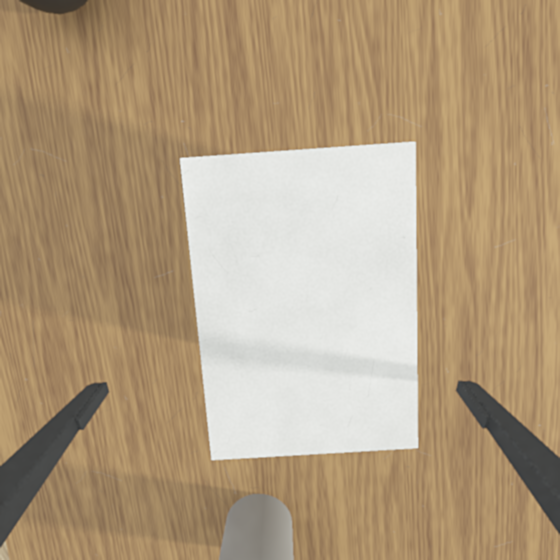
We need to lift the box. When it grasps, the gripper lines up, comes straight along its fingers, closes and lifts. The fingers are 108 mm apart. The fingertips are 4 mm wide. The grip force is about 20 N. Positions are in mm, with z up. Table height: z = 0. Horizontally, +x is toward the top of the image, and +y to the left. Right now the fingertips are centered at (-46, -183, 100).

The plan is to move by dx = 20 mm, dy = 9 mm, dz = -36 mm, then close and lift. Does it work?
Yes
